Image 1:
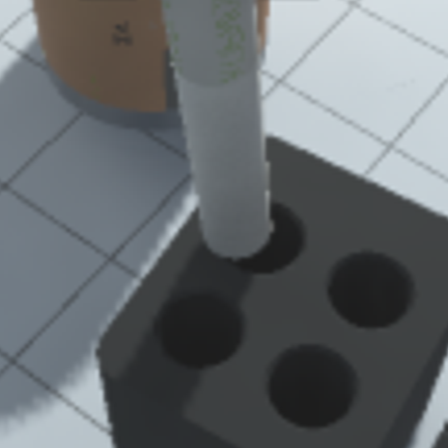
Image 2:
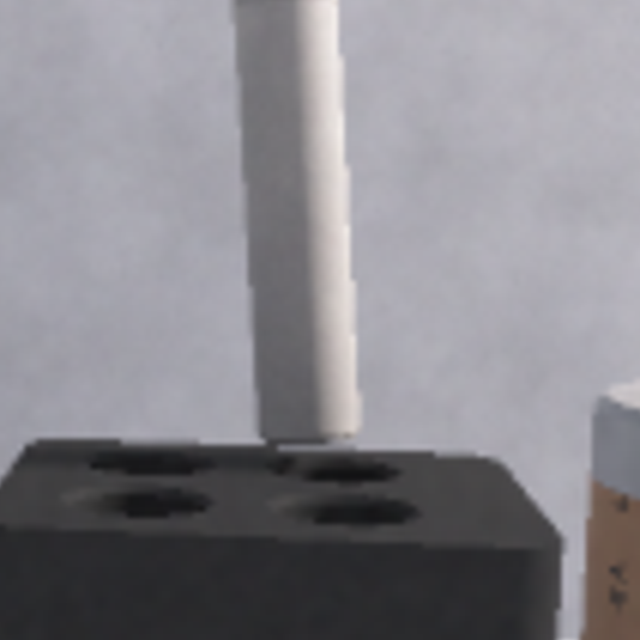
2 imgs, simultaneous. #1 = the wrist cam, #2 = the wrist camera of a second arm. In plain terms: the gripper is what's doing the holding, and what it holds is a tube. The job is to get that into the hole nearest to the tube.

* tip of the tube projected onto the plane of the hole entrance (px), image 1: (236, 239)
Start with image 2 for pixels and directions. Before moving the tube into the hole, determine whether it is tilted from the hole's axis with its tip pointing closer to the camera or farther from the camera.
closer
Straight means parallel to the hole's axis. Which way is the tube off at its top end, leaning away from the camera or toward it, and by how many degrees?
Away from the camera, 1.9°
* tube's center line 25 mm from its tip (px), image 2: (297, 239)
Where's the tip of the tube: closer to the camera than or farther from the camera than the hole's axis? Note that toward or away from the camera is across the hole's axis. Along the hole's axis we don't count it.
farther
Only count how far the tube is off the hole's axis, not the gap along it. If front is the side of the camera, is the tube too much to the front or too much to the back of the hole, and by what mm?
Too much to the back, 4 mm.
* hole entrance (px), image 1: (262, 237)
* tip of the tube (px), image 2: (308, 438)
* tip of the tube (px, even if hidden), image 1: (236, 230)
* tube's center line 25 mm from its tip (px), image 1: (228, 158)
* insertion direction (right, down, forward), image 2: [-0.03, 0.99, 0.10]
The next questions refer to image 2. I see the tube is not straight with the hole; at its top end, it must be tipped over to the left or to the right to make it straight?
It must be tipped to the right.
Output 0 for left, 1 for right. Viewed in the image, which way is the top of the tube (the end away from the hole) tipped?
0
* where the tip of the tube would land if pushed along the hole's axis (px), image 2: (308, 462)
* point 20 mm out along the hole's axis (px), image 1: (266, 176)
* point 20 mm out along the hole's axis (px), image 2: (339, 308)
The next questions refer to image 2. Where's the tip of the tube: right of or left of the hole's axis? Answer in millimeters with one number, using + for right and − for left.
-3
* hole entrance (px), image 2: (332, 469)
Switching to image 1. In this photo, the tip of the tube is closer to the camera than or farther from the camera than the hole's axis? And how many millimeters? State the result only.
1 mm closer
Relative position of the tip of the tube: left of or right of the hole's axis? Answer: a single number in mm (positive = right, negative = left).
-5
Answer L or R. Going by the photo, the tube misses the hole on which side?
L
